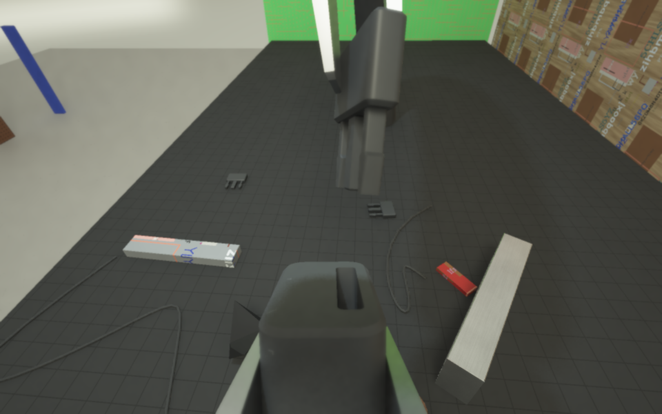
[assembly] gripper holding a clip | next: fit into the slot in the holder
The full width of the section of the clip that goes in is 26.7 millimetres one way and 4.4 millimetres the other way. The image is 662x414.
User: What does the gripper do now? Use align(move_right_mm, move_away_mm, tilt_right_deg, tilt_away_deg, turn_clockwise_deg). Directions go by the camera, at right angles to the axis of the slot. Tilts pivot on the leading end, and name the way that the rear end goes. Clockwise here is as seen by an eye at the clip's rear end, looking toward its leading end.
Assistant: align(-1.8, -1.6, -5, -1, 13)

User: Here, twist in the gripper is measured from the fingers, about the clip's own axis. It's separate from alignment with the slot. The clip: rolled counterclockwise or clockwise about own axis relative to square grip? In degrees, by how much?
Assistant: 22° counterclockwise
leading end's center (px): (354, 190)
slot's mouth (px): (347, 284)
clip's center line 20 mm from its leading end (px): (361, 109)
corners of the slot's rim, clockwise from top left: (335, 267), (355, 267), (364, 309), (337, 309)
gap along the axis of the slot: 24.4 mm
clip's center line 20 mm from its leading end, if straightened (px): (354, 109)
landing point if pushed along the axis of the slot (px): (354, 282)
